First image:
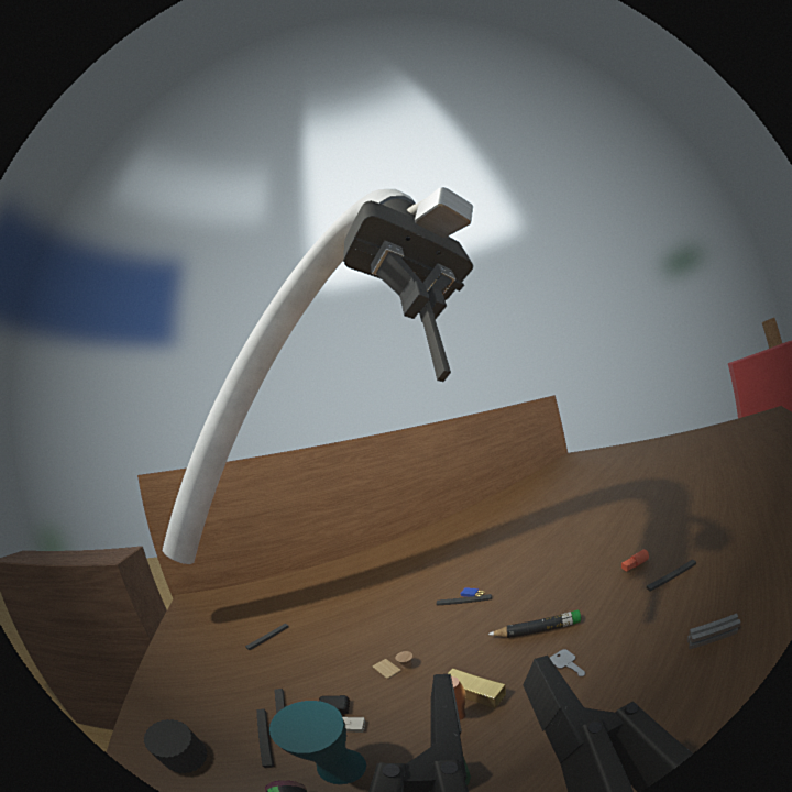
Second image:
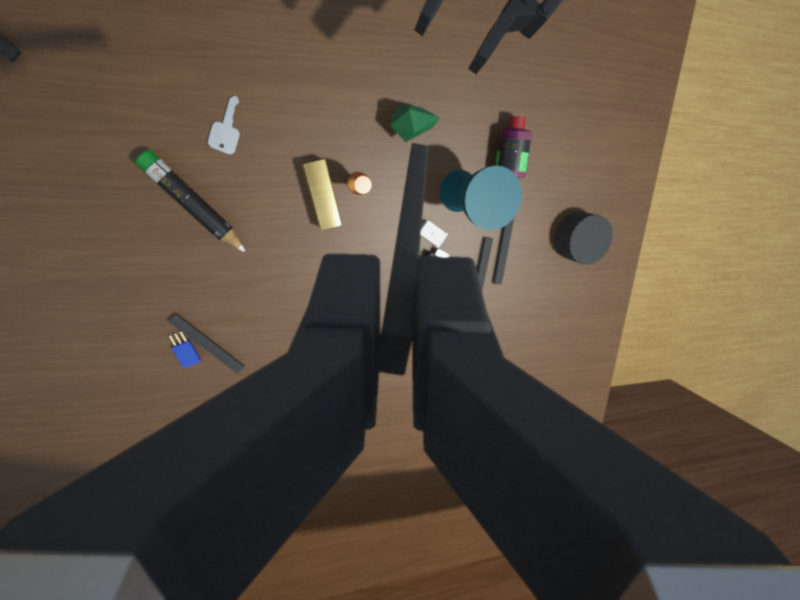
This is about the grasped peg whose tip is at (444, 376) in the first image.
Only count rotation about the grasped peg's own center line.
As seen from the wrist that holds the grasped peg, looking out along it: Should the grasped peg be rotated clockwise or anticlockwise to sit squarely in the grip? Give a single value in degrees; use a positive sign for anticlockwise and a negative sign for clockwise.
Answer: 6
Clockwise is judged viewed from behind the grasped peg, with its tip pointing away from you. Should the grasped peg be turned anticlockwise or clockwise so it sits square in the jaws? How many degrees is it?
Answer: Anticlockwise, 6°
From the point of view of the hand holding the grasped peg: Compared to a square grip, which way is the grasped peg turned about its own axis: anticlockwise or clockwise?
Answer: Clockwise
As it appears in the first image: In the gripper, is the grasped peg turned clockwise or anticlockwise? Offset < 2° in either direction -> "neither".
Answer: Anticlockwise
